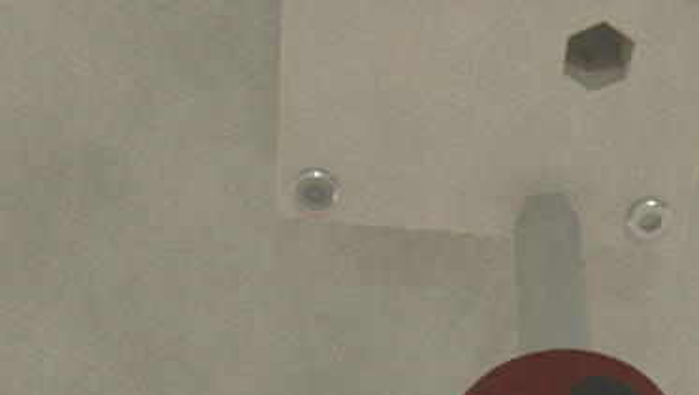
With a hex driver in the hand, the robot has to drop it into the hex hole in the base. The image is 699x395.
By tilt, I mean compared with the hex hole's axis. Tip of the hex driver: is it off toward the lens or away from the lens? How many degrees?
Away from the lens, 5°
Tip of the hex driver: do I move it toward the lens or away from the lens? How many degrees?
Toward the lens, 5°
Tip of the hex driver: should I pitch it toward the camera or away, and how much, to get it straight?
Toward, 5°
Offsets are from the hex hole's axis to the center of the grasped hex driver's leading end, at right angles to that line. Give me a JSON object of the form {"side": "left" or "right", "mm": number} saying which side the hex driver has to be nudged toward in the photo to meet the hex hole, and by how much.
{"side": "right", "mm": 9.6}
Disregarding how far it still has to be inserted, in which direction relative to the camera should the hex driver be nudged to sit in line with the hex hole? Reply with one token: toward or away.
toward
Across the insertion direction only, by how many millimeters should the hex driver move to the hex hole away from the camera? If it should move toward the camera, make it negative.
-20.9 mm
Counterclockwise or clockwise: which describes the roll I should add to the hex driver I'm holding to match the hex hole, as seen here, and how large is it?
Counterclockwise, 18°.
